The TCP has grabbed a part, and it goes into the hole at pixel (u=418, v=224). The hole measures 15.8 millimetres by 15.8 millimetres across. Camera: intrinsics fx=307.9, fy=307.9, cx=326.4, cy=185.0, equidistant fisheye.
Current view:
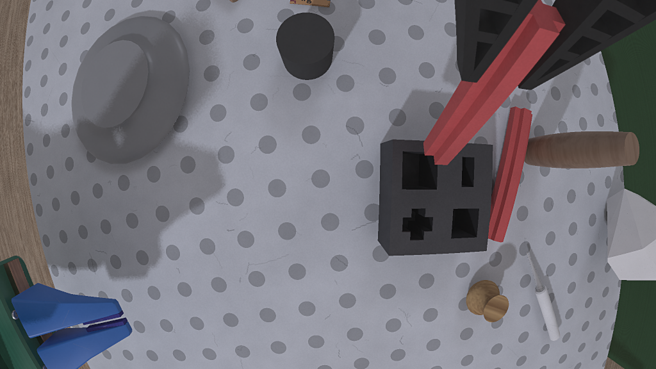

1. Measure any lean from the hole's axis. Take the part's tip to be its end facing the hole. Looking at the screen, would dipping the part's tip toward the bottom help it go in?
No
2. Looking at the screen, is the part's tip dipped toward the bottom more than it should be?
Yes
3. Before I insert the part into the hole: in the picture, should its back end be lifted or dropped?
Dropped
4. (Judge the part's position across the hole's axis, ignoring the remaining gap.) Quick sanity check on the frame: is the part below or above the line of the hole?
Above
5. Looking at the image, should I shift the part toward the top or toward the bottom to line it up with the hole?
Shift it toward the bottom of the image.
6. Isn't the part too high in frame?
Yes
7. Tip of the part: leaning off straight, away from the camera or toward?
Away
